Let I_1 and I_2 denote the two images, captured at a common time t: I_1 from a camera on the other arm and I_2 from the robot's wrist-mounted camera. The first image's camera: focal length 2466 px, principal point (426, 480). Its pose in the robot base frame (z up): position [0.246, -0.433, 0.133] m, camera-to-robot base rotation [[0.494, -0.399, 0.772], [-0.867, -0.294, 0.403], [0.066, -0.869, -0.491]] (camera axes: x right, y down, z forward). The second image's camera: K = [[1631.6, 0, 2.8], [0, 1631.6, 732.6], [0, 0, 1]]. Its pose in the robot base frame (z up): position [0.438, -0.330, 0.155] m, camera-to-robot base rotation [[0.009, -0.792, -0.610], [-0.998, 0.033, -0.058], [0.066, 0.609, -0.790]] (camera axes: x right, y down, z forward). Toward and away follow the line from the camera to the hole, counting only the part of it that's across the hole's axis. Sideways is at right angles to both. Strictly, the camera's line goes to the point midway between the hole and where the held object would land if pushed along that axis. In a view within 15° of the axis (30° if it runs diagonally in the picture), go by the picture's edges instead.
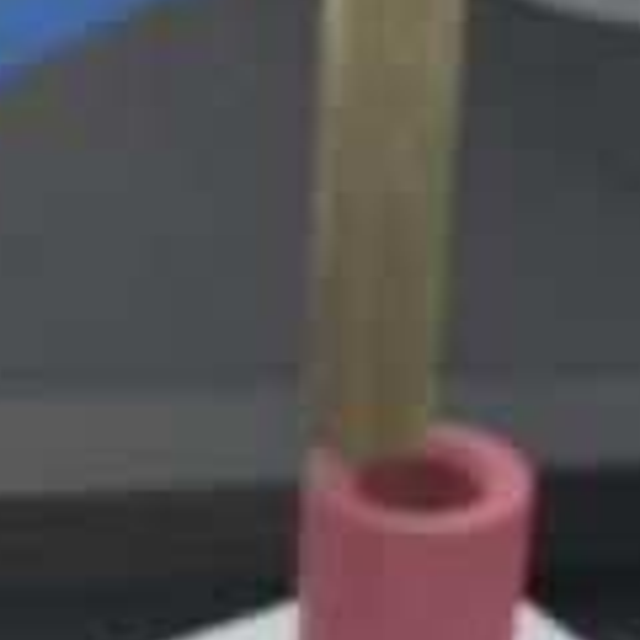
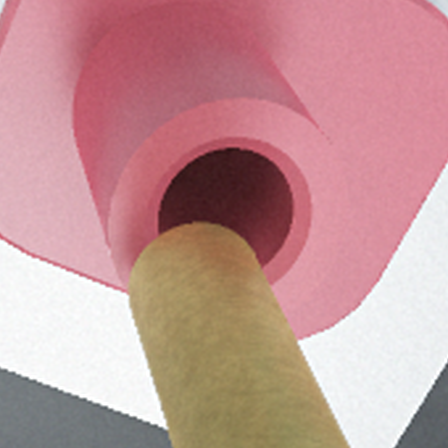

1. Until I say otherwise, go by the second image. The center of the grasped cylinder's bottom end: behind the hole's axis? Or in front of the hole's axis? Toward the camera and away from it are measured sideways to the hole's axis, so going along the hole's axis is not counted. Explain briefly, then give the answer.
The second image: tip at (190, 280), hole at (228, 222)
The first image: tip at (366, 448), hole at (418, 474)
Let g be the gap along the axis, d the offset away from the second image's camera, and s the offset to the right in the second image
s ≈ -4.1 mm
In the second image it looks 2.3 mm out along the axis: 0.39 g + 0.92 d + 0.04 s = 2.3
In the first image it looks 1.7 mm out along the axis: 0.87 g - 0.49 d = 1.7
Solving: g = 2.8 mm, d = 1.5 mm
Answer: Behind
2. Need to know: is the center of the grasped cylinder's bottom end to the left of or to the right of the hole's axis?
Left
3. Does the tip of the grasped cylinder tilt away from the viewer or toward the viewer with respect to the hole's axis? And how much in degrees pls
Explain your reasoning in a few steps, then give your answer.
If it were straight, the grasped cylinder would be seen about 24° from end-on
It's seen about 24° from end-on
Its back end leans 24 - 24 = 0°
Answer: 0°
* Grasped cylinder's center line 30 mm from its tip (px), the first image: (389, 78)
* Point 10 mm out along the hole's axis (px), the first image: (426, 360)
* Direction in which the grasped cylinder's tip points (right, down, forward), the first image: [-0.07, 0.87, 0.49]
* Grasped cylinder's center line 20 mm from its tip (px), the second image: (240, 403)
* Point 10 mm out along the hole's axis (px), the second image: (253, 275)
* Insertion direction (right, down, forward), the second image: [-0.07, -0.61, 0.79]
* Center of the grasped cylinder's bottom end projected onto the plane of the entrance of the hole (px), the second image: (184, 265)
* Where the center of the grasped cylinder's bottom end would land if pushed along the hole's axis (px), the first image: (364, 479)
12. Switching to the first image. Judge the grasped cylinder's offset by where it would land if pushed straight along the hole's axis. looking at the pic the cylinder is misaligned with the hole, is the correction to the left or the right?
to the right
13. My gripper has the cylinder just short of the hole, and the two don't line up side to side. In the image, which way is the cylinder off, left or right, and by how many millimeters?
Left, 4.1 mm
